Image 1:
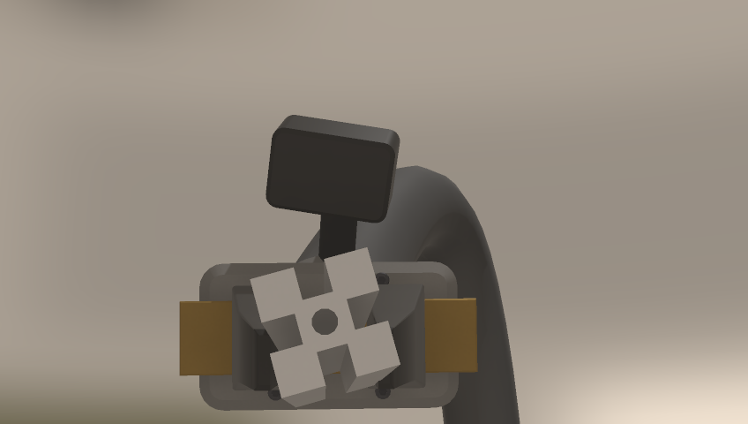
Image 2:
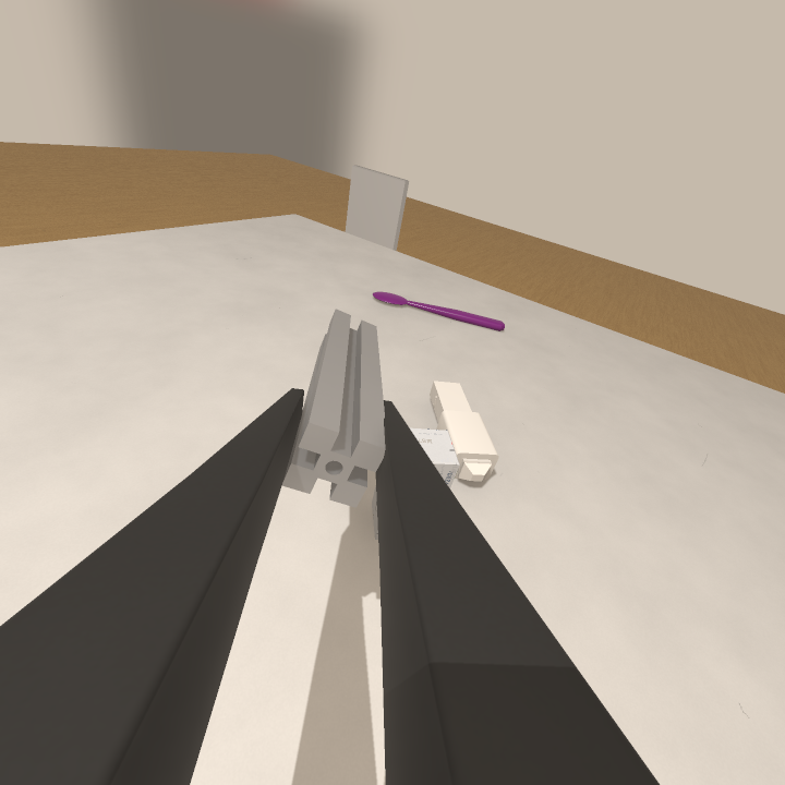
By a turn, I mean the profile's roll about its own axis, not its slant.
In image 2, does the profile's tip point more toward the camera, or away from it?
Away
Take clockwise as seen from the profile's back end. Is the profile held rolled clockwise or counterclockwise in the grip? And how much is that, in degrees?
15° clockwise
